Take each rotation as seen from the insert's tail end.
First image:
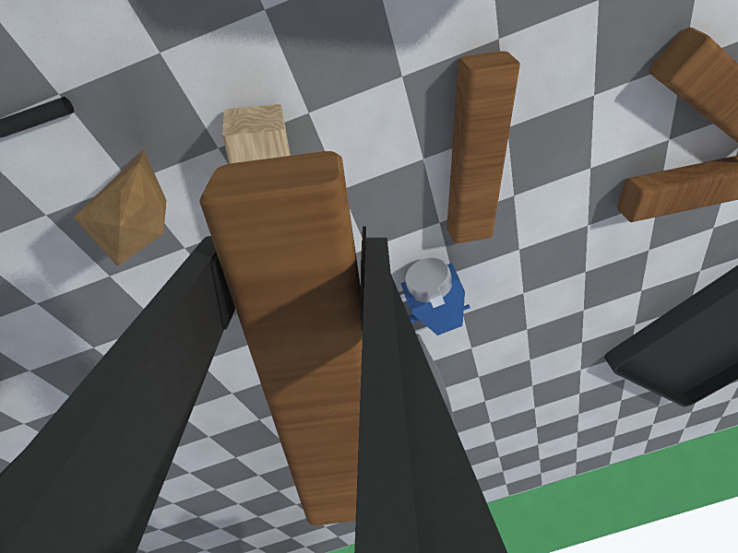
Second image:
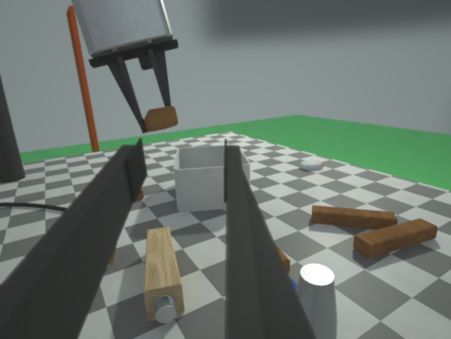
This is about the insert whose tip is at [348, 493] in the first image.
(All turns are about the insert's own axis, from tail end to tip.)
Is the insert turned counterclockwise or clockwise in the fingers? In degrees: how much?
Counterclockwise, 5.0 degrees
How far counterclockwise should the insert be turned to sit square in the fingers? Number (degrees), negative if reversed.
-5.0
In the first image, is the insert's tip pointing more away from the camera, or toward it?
Away
